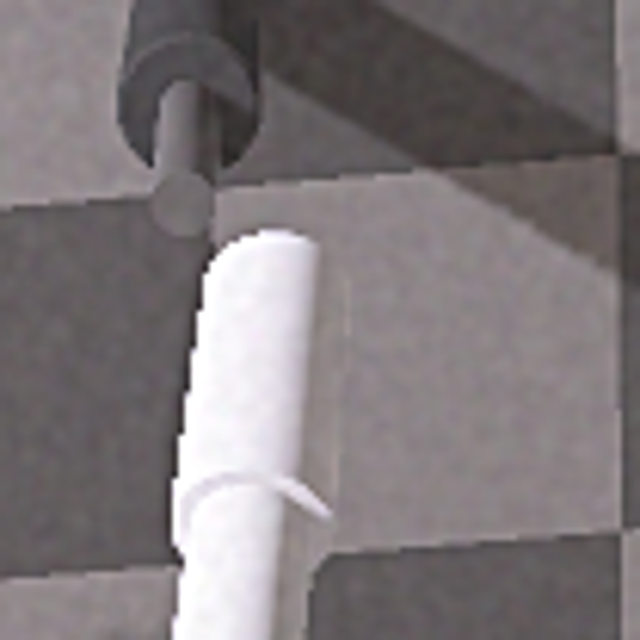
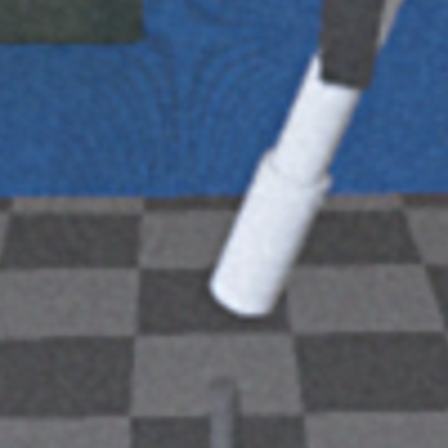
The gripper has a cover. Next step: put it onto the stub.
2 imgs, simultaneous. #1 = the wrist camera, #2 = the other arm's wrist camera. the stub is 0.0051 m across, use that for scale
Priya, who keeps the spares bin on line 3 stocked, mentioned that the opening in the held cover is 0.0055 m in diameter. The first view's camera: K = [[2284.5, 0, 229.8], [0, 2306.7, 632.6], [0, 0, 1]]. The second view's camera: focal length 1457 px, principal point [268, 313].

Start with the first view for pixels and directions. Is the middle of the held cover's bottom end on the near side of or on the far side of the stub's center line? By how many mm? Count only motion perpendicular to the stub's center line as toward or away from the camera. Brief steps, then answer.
The first view: leading end at [278, 290], stub at [183, 204]
The second view: leading end at [242, 295], stub at [225, 384]
Let g be the gap along the axis, d the offset away from the first view's camera, and s the offset to the right in the first view
s ≈ 7.0 mm
In the first view it looks 5.6 mm out along the axis: 0.28 g + 0.96 d - 0.07 s = 5.6
In the second view it looks 14.5 mm out along the axis: 0.87 g - 0.03 d + 0.5 s = 14.5
Solving: g = 12.7 mm, d = 2.6 mm
So: Far side, 2.6 mm
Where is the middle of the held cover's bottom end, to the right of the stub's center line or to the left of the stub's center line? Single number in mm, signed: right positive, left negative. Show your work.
Leading end at [278, 290], stub at [183, 204]
Gap along the axis ≈ 12.8 mm
Pushed straight on, it lands at [275, 236]
Its miss has a component of 91.3 px right
Scale that way ≈ 13.01 px/mm
Offset = 91.3 / 13.01 = 7.0 mm
So: 7.0
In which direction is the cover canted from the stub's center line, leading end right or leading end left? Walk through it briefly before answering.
Leading end at [278, 290]
30 mm back along its center line: [245, 592]
If it were straight, that would be at [289, 451]
The difference has a component of 44.0 px left
At about 16.17 px/mm, that's 44.0 / 16.17 = 2.7 mm
Its tail end leans asin(2.7 / 30) = 5° that way, so its leading end points right
So: Right
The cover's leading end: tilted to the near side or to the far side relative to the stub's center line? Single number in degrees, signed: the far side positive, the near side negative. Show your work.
Leading end at [278, 290]
30 mm back along its center line: [245, 592]
If it were straight, that would be at [289, 451]
The difference has a component of 153.5 px to the far side
At about 14.9 px/mm, that's 153.5 / 14.9 = 10.3 mm
Its tail end leans asin(10.3 / 30) = 20° that way, so its leading end points to the near side
So: -20
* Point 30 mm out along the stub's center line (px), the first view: [176, 339]
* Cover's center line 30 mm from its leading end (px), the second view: [310, 138]
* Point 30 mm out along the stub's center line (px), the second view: [224, 214]
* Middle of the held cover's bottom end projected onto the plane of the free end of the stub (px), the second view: [242, 364]
